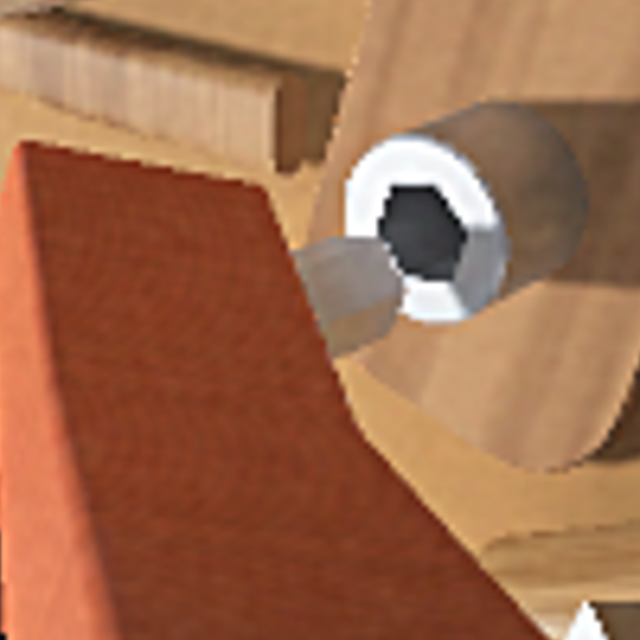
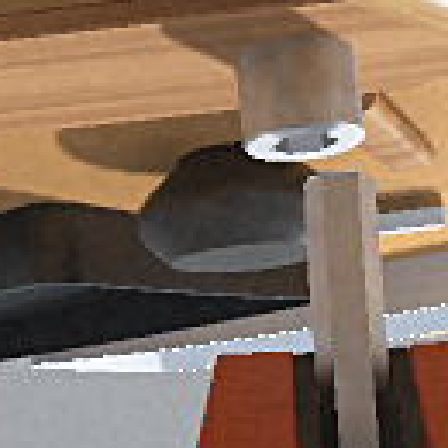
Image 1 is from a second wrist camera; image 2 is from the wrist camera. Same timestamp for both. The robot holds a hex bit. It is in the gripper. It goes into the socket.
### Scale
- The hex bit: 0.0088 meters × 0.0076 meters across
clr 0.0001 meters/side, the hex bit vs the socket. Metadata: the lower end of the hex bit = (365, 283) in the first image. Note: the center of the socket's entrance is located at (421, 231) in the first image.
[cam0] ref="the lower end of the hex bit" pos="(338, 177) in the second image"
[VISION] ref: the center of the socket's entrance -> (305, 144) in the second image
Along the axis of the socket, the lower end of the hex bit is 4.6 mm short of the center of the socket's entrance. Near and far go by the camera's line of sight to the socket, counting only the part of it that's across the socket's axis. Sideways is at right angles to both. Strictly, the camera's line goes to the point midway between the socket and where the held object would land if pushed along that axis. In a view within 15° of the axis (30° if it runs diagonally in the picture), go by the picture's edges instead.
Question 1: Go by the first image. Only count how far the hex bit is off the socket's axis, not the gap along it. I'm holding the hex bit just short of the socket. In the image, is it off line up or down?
down

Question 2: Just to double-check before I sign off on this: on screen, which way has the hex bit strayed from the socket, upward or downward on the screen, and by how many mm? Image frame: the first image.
Downward, 2 mm

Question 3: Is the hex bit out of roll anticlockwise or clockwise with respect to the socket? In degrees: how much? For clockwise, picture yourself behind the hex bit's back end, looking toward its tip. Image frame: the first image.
2 deg clockwise

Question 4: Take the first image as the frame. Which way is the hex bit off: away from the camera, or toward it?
away

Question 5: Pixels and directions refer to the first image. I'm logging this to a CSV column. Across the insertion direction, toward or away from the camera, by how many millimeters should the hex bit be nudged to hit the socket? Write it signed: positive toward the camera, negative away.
3

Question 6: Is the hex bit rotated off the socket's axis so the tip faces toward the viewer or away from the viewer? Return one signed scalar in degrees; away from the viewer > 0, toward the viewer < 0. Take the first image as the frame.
4

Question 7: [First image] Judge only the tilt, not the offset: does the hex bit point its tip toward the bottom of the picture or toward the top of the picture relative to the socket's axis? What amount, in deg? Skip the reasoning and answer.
2 deg down

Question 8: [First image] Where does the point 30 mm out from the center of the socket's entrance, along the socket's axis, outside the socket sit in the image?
(138, 357)

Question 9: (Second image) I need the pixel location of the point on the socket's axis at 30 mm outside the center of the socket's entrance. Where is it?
(338, 385)

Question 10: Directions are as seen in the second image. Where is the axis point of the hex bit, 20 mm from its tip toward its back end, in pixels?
(349, 338)

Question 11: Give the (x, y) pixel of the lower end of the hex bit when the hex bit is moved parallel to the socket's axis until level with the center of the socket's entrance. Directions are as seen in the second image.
(334, 142)

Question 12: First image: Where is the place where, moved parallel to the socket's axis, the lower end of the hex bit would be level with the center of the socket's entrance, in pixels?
(402, 266)

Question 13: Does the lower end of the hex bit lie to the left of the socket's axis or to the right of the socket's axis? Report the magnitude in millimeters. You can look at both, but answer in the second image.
4 mm right

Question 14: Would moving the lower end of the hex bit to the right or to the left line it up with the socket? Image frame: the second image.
left

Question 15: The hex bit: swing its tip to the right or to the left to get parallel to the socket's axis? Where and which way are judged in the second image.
left
